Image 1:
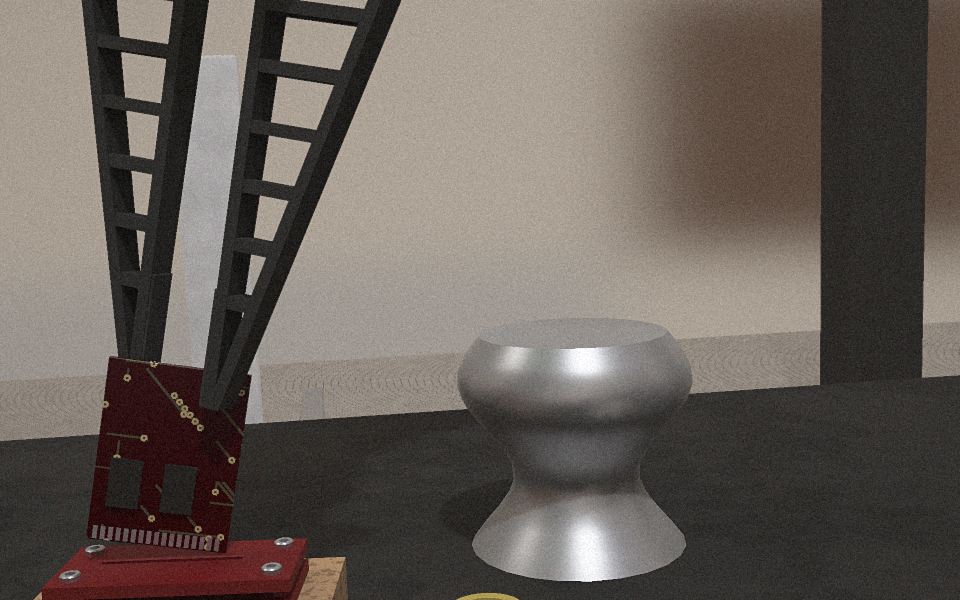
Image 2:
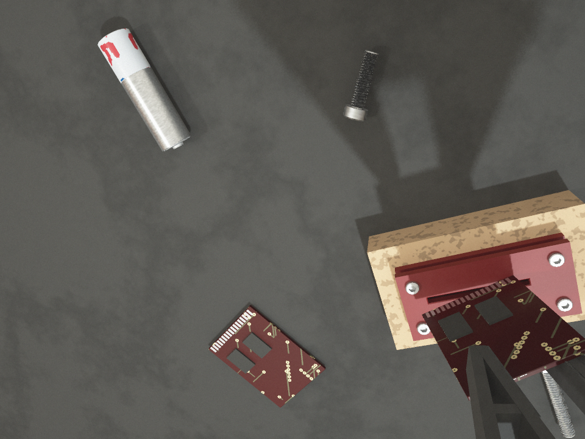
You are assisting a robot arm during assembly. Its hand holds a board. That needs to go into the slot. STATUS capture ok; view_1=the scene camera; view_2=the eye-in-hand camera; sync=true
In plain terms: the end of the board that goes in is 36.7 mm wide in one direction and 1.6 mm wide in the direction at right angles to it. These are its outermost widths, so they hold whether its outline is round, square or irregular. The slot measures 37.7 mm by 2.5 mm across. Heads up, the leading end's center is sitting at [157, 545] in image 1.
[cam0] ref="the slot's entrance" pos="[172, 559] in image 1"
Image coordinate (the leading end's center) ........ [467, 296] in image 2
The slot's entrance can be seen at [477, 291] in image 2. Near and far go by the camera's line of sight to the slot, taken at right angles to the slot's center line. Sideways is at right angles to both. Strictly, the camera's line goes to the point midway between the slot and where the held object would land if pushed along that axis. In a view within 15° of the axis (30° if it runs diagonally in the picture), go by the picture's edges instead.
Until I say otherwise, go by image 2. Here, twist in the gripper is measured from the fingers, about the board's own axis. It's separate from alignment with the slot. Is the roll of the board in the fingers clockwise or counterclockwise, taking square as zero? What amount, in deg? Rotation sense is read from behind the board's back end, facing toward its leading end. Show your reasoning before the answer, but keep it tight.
Across its leading end, its midline runs from [422, 315] to [513, 276]
Square in the fingers, that would run from [418, 296] to [515, 296]
So it's rolled about 26° counterclockwise
Answer: counterclockwise, 26 degrees

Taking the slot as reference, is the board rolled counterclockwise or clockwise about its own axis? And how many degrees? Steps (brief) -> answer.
Across its leading end, its midline runs from [422, 315] to [513, 276]
Matched to the slot, that would run from [420, 310] to [515, 282]
So it's rolled about 8° counterclockwise
Answer: counterclockwise, 8 degrees

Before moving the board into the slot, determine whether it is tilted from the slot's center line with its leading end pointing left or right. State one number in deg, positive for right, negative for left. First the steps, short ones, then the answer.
Leading end at [467, 296]
30 mm back along its center line: [500, 337]
If it were straight, that would be at [480, 342]
The difference has a component of 20.4 px right
At about 3.29 px/mm, that's 20.4 / 3.29 = 6.2 mm
Its back end leans asin(6.2 / 30) = 12° that way, so its leading end points left
Answer: -12

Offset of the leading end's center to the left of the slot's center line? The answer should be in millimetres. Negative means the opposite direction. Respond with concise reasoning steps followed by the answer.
Leading end at [467, 296], slot at [477, 291]
Gap along the axis ≈ 3.9 mm
Pushed straight in, it lands at [465, 291]
Its miss has a component of 10.8 px left
Scale that way ≈ 2.72 px/mm
Offset = 10.8 / 2.72 = 4.0 mm
Answer: 4.0
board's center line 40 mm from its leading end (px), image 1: [176, 401]
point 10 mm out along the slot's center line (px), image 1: [169, 523]
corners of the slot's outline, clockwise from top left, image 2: [427, 298], [529, 278], [530, 284], [428, 303]
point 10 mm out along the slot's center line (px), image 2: [481, 304]
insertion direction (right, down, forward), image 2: [0.19, -0.35, 0.92]
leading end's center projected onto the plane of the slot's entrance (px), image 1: [158, 558]
